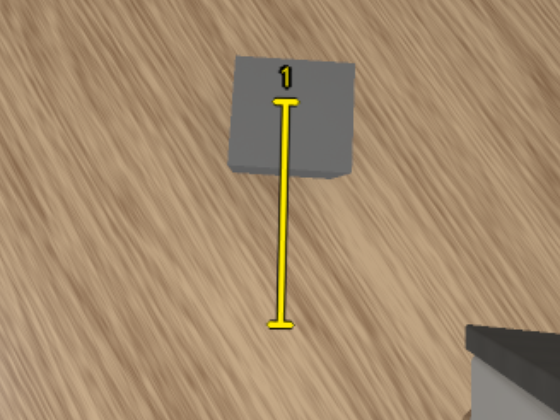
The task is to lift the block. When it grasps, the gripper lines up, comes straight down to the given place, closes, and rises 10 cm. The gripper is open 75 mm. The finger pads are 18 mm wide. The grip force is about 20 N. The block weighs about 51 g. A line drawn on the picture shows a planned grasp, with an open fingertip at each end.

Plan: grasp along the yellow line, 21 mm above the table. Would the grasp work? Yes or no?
No
